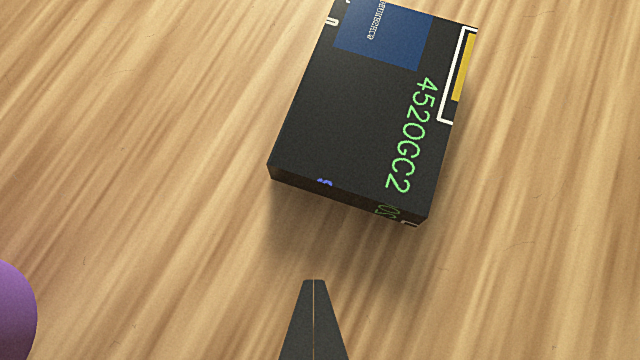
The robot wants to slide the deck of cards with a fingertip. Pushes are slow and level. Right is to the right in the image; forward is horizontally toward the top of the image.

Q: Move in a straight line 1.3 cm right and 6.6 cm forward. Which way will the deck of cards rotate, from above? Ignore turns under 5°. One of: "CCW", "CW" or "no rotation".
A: CW

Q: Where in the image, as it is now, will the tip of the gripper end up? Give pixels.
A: (345, 124)

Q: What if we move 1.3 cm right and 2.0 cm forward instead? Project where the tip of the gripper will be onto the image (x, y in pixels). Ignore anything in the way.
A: (346, 231)

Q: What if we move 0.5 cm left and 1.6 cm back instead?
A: (299, 327)

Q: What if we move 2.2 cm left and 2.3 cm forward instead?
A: (257, 223)
